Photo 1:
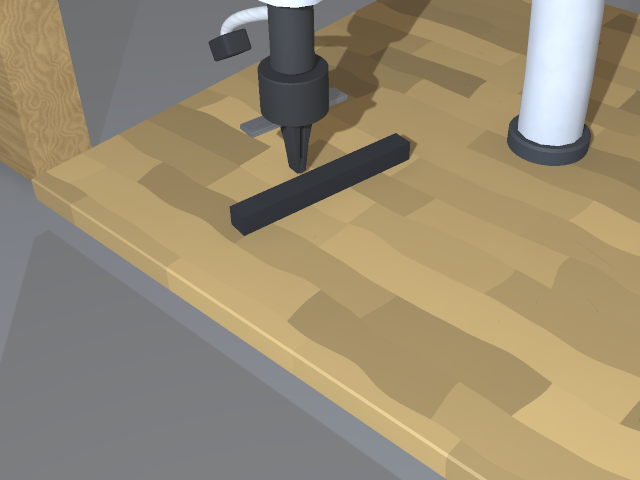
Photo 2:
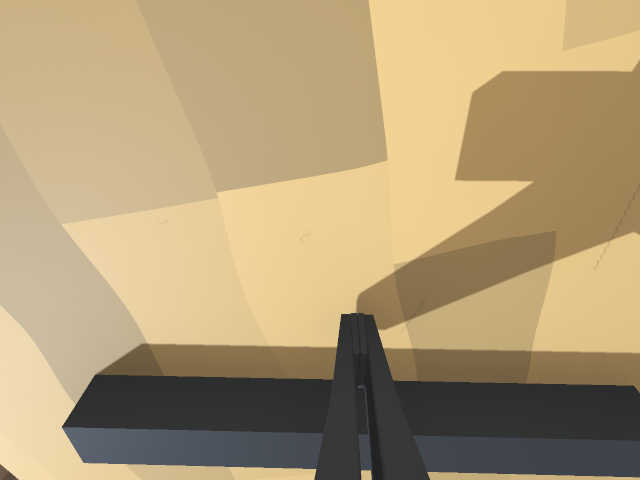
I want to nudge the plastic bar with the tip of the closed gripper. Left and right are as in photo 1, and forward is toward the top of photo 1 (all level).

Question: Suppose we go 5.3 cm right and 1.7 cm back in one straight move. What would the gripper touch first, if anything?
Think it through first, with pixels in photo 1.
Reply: Path of the gripper's tip: (297, 169) to (346, 177)
Height above the table: 0.4 cm to 0.4 cm
After 2.9 cm, a finger hits the plastic bar at (332, 161).
Answer: The plastic bar
